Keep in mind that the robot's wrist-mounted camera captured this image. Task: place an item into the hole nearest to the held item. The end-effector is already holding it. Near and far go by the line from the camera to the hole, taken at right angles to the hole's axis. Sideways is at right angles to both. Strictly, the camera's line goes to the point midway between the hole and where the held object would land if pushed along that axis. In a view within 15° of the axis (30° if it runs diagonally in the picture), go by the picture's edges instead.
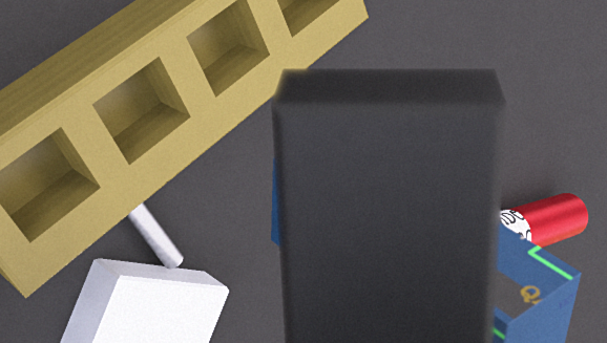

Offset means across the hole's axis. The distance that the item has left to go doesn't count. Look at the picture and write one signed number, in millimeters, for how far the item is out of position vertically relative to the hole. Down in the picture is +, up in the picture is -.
-2.2 mm
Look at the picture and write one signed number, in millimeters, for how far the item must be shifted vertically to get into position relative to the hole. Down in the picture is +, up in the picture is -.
+2.2 mm
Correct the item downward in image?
Yes
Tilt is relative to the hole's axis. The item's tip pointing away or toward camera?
toward
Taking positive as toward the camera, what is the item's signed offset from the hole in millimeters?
+4.2 mm
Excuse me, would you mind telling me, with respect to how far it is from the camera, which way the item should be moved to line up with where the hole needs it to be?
Farther from the camera
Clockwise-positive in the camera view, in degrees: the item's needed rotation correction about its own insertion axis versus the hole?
-21°
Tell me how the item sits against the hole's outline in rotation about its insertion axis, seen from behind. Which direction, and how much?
Clockwise, 21 degrees
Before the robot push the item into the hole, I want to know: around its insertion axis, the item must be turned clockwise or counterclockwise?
Counterclockwise
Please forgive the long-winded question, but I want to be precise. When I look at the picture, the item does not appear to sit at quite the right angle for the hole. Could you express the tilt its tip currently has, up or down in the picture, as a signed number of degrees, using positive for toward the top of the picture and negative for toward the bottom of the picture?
+6°
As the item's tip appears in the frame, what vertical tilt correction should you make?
Tip tilted down
